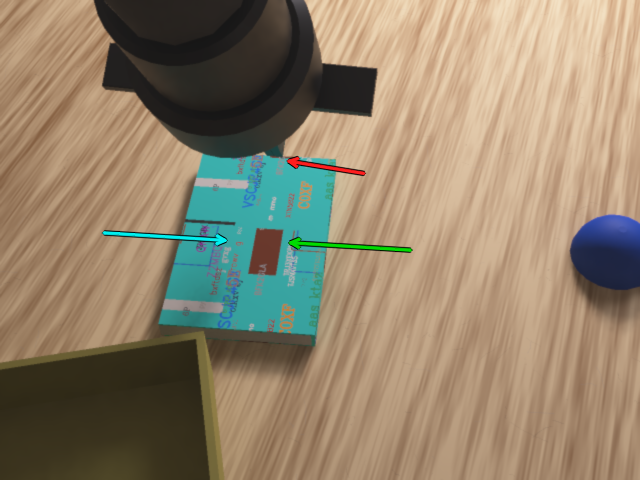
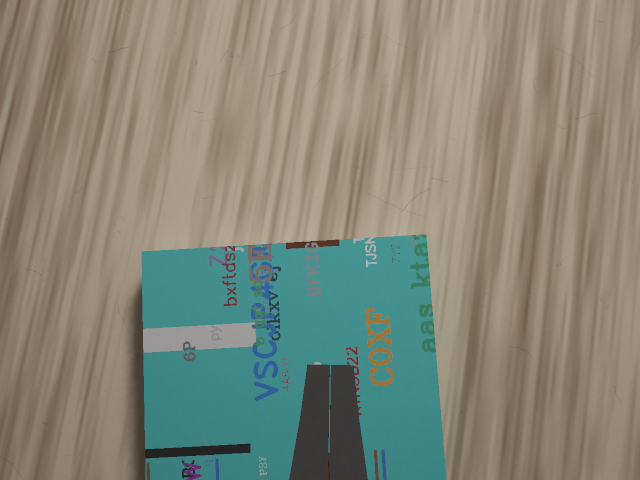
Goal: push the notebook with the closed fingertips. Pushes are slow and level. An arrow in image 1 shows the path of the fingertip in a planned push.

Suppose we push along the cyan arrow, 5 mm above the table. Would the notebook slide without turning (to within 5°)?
Yes.
